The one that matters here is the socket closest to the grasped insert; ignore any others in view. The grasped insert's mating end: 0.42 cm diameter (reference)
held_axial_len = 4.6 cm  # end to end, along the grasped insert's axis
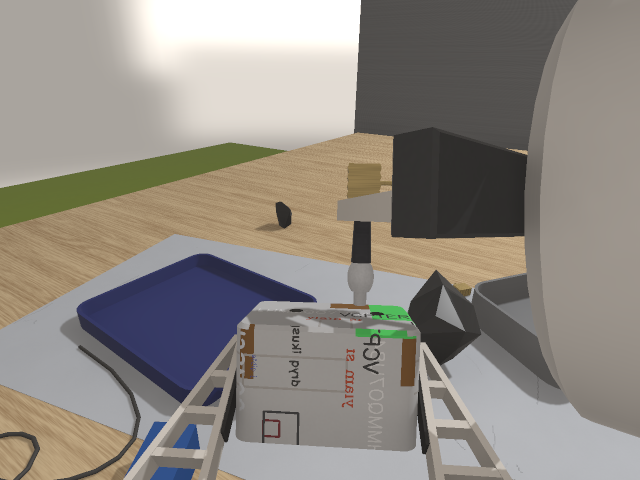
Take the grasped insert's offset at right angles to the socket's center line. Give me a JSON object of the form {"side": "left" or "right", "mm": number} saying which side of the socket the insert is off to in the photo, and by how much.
{"side": "left", "mm": 5.7}
